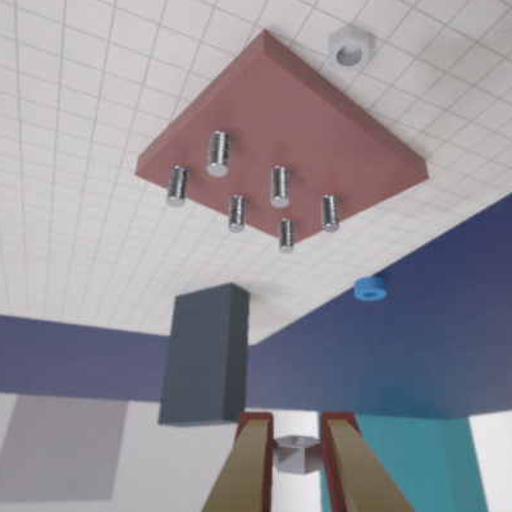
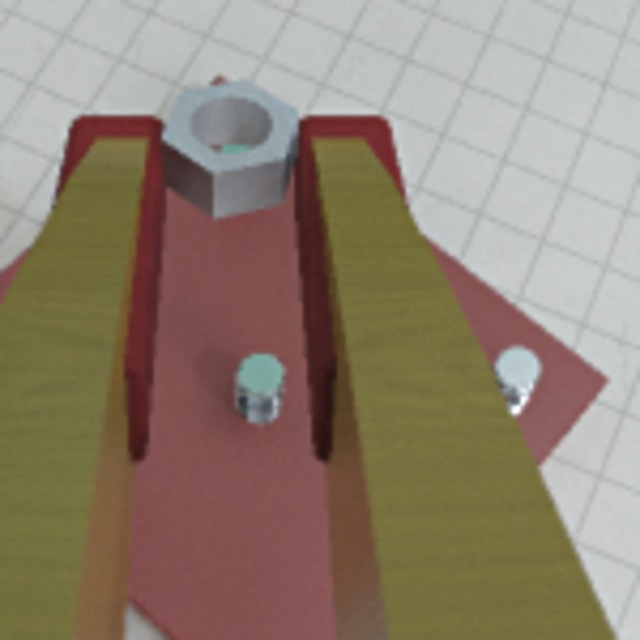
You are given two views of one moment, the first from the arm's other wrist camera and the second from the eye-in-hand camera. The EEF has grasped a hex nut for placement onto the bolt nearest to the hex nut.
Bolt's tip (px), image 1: [280, 202]
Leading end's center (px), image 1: [297, 440]
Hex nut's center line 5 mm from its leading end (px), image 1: [297, 459]
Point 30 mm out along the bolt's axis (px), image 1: [280, 268]
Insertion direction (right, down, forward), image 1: [0.00, -0.85, 0.52]
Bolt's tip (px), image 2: [261, 373]
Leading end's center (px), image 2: [230, 171]
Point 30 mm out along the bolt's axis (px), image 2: [265, 305]
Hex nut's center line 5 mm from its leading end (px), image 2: [230, 137]
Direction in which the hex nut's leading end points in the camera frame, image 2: [-0.01, 0.78, 0.63]
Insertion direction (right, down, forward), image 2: [0.00, 0.56, 0.83]
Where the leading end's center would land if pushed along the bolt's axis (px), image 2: [230, 424]
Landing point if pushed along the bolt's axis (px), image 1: [293, 190]
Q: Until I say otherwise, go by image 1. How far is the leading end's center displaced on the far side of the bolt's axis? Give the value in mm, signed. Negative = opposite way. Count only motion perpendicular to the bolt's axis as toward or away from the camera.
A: -8.9
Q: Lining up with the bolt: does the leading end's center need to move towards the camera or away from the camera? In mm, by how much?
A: Away, 8.9 mm
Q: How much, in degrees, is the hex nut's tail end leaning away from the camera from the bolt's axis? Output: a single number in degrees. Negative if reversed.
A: 17
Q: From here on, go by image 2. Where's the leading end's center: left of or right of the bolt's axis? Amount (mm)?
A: Left, 4.9 mm
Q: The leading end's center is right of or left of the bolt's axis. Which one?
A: Left
